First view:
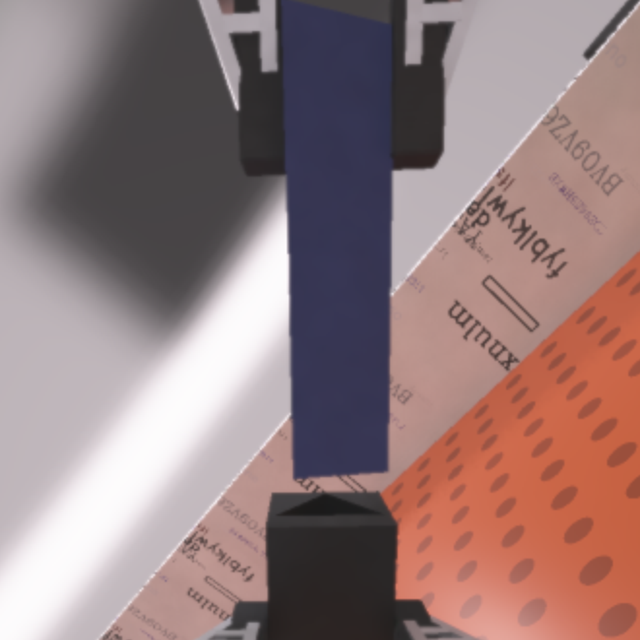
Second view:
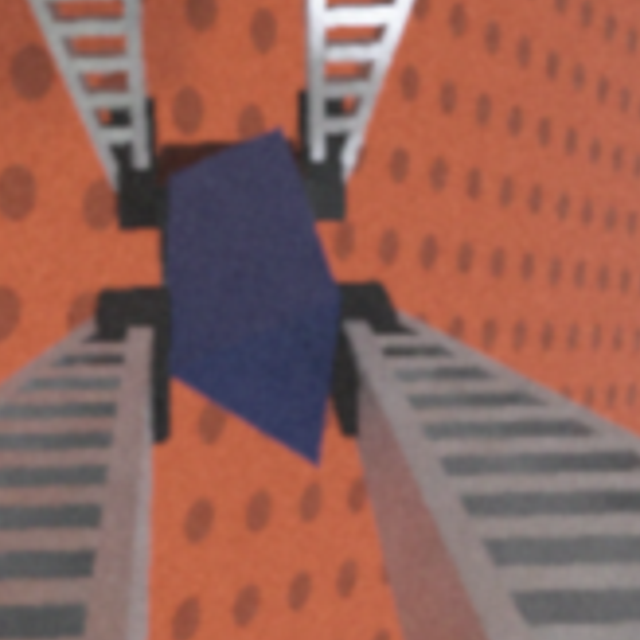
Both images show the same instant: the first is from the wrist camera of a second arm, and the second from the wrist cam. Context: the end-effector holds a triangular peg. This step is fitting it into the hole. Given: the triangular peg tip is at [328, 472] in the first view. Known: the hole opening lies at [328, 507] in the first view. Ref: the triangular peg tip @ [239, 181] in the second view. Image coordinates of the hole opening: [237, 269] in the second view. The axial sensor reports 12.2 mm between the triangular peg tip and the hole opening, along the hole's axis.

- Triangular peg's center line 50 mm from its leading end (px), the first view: [326, 201]
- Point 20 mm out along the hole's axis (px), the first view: [328, 423]
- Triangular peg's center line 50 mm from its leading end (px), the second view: [259, 290]
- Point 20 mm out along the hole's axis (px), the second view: [241, 302]
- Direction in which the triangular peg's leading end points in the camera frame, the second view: [-0.02, -0.29, 0.96]
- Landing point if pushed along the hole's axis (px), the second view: [237, 167]
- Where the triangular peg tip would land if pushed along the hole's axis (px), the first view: [328, 530]

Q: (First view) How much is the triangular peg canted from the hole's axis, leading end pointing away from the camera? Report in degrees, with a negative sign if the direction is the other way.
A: -5

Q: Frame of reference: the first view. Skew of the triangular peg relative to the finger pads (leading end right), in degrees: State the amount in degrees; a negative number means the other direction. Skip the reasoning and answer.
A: 0

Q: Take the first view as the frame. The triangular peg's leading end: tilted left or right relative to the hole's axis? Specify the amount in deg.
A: Right, 1°

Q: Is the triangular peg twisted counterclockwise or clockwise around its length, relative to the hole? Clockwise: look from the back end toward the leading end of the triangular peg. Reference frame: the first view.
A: Counterclockwise

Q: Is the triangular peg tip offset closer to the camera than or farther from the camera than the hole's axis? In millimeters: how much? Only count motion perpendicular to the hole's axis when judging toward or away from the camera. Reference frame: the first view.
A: Closer, 19.1 mm

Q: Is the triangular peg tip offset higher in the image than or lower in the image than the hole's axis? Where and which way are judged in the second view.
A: Higher

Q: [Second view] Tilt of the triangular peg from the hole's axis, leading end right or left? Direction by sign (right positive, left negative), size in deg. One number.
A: -1
